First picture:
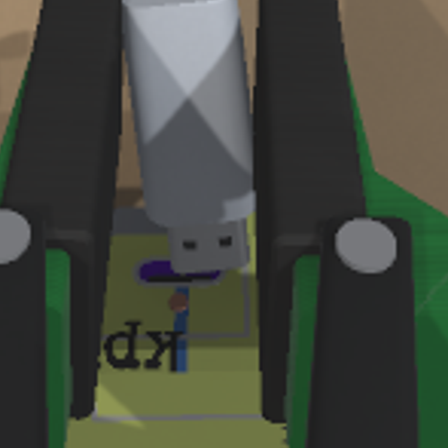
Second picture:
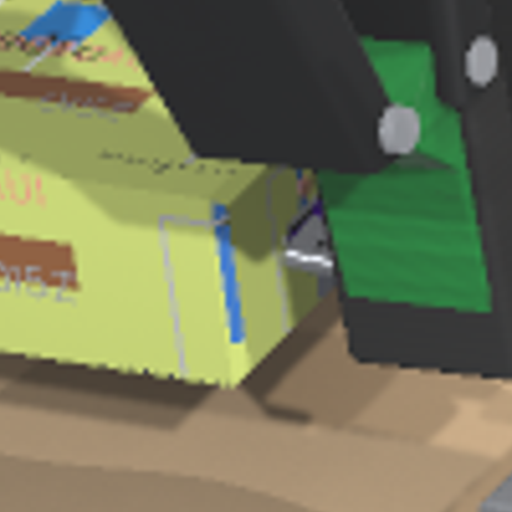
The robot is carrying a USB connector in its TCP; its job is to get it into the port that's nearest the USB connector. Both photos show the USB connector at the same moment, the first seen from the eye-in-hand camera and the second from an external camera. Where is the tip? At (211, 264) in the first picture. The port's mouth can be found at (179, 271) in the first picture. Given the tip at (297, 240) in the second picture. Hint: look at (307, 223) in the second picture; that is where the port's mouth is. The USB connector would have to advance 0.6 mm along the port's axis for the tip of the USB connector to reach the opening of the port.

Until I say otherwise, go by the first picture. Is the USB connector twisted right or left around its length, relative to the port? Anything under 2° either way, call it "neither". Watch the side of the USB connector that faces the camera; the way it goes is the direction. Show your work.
Across its tip, its midline runs from (172, 268) to (250, 260)
Matched to the port, that would run from (172, 268) to (250, 260)
So it's rolled about 0°
Answer: neither
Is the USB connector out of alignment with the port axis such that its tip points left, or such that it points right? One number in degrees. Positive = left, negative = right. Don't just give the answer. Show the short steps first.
Tip at (211, 264)
20 mm back along its center line: (189, 86)
If it were straight, that would be at (207, 100)
The difference has a component of 17.7 px left
At about 9.92 px/mm, that's 17.7 / 9.92 = 1.8 mm
Its back end leans asin(1.8 / 20) = 5° that way, so its tip points right
Answer: -5
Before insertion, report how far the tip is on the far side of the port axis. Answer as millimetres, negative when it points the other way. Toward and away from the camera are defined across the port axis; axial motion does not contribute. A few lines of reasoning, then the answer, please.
The first picture: tip at (211, 264), port at (179, 271)
The second picture: tip at (297, 240), port at (307, 223)
Let g be the gap along the axis, d the offset away from the first picture's camera, and s the offset to the right in the first picture
s ≈ 3.3 mm
In the first picture it looks 0.4 mm out along the axis: 0.73 g + 0.69 d - 0.01 s = 0.4
In the second picture it looks 1.9 mm across the axis (down is positive): 0.83 d + 0.56 s = 1.9
Solving: g = 0.5 mm, d = 0.1 mm
Answer: +0.1
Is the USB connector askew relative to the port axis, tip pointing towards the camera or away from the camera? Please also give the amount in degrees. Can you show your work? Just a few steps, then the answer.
Tip at (211, 264)
20 mm back along its center line: (189, 86)
If it were straight, that would be at (207, 100)
The difference has a component of 16.0 px away from the camera
At about 6.39 px/mm, that's 16.0 / 6.39 = 2.5 mm
Its back end leans asin(2.5 / 20) = 7° that way, so its tip points towards the camera
Answer: Towards, 7°
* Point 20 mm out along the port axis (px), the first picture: (174, 106)
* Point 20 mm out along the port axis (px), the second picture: (483, 249)
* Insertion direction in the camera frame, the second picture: [-0.94, -0.14, 0.31]
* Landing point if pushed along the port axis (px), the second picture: (292, 239)
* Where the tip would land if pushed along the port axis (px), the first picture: (211, 269)
